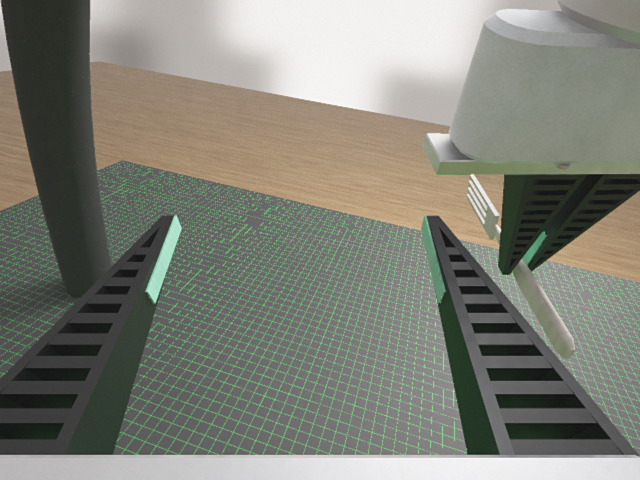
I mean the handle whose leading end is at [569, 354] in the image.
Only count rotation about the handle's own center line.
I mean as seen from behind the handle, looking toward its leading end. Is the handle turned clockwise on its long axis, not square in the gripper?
yes
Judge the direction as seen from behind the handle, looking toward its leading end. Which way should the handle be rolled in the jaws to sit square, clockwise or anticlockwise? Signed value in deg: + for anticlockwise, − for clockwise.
13
